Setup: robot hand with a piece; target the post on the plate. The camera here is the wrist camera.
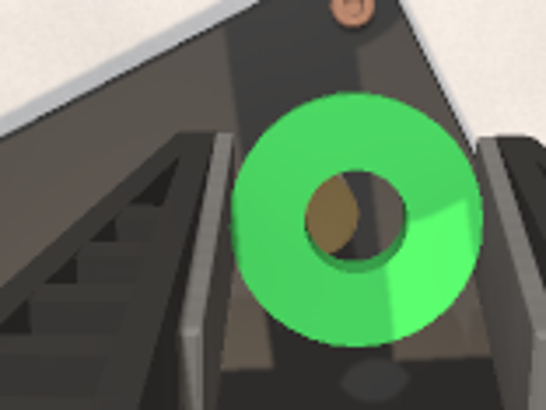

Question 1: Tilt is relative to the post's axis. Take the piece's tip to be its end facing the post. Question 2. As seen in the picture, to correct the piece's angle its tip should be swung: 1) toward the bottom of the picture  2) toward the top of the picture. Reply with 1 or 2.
2
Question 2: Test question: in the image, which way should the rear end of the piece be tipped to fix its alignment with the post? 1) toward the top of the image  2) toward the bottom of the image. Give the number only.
2
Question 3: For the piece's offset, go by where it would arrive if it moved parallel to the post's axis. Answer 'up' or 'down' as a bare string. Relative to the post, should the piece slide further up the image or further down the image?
down
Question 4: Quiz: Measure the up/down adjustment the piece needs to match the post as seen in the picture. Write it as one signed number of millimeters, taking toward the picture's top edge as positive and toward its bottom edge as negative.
-2 mm
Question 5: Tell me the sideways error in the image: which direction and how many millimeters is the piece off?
Right, 3 mm
